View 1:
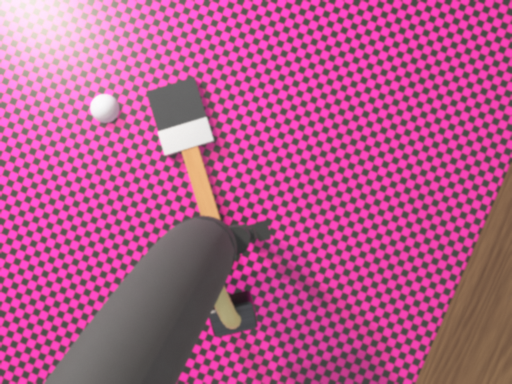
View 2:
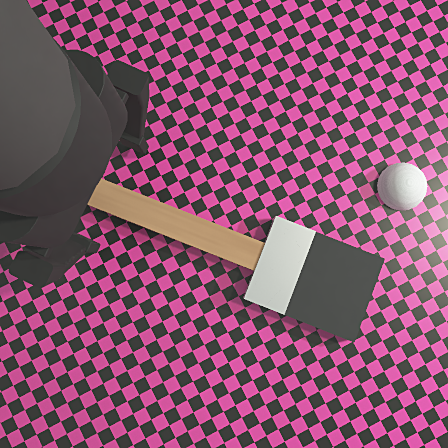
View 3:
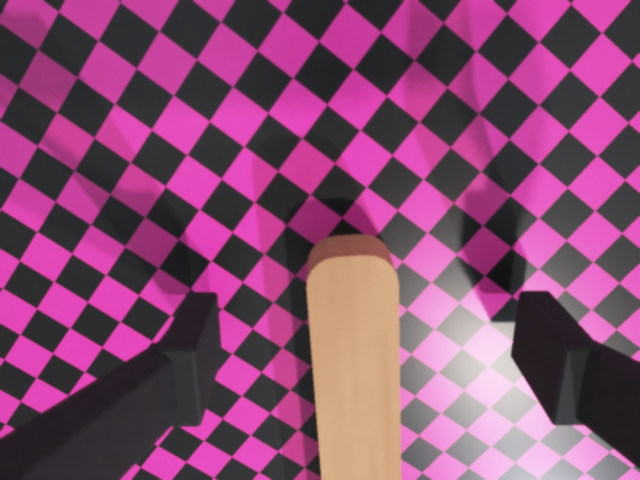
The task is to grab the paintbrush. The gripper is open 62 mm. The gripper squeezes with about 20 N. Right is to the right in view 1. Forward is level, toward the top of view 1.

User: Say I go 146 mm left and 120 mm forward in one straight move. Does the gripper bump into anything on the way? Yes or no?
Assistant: Yes
